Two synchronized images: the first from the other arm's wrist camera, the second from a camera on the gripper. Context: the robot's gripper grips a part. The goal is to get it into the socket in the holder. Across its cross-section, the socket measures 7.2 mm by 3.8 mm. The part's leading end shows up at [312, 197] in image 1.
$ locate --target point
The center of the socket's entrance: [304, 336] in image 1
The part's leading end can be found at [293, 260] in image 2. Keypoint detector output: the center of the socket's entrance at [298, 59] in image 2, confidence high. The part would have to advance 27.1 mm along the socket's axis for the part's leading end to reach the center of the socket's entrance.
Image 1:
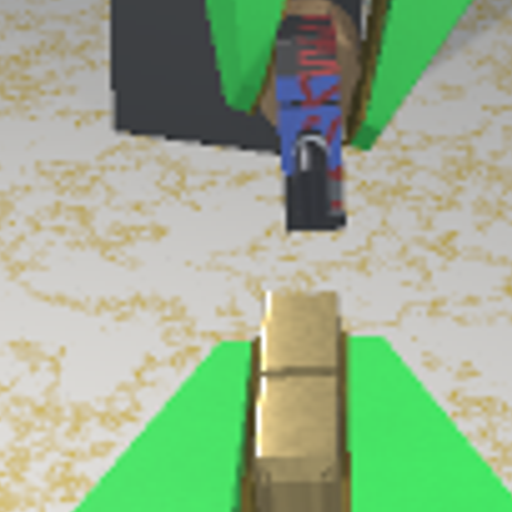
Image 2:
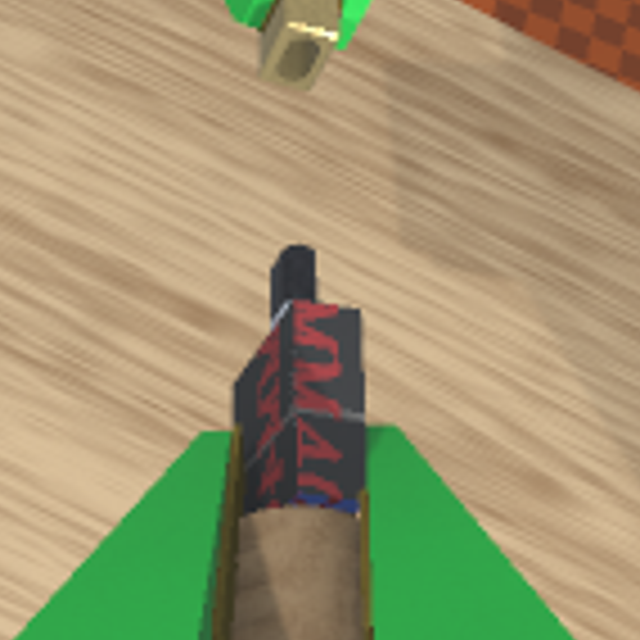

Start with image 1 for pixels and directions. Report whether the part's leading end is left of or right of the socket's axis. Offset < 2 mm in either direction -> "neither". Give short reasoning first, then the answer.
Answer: Tip at [312, 197], socket at [304, 336]
Gap along the axis ≈ 27.1 mm
Pushed straight in, it lands at [309, 347]
Its miss has a component of 5.5 px right
Scale that way ≈ 11.07 px/mm
Offset = 5.5 / 11.07 = 0.5 mm
Answer: neither
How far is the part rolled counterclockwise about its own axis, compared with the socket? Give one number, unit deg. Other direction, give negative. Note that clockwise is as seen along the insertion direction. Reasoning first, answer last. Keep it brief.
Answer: Across its tip, its midline runs from [295, 198] to [329, 196]
Matched to the socket, that would run from [295, 198] to [329, 196]
So it's rolled about 0°
Answer: 0
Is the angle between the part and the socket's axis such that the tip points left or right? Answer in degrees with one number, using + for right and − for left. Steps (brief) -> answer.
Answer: Tip at [312, 197]
30 mm back along its center line: [310, 87]
If it were straight, that would be at [315, 74]
The difference has a component of 5.0 px left
At about 8.13 px/mm, that's 5.0 / 8.13 = 0.6 mm
Its back end leans asin(0.6 / 30) = 1° that way, so its tip points right
Answer: 1
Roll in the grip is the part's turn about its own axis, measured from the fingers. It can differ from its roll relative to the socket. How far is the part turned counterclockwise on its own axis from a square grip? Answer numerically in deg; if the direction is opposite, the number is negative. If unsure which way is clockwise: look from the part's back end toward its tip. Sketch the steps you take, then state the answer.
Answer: Across its tip, its midline runs from [295, 198] to [329, 196]
Square in the fingers, that would run from [296, 192] to [328, 202]
So it's rolled about 23° clockwise
Answer: -23
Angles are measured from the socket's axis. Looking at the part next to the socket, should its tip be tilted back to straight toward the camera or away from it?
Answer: Its tip should be tilted back away from the camera.
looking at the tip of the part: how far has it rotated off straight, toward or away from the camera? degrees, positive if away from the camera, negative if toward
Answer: -3°
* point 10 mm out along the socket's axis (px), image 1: [306, 276]
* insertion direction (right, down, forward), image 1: [-0.01, 0.49, -0.87]
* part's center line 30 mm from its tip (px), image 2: [296, 535]
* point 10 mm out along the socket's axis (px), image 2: [299, 127]
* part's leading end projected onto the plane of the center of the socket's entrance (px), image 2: [291, 66]
